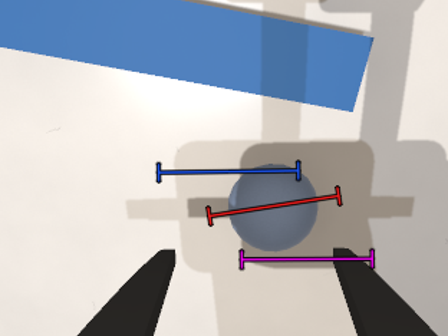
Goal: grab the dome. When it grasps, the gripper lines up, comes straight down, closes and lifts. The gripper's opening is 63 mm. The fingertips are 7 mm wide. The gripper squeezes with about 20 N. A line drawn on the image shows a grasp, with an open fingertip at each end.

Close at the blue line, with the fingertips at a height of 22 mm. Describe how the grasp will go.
The fingers miss it, and close on air.
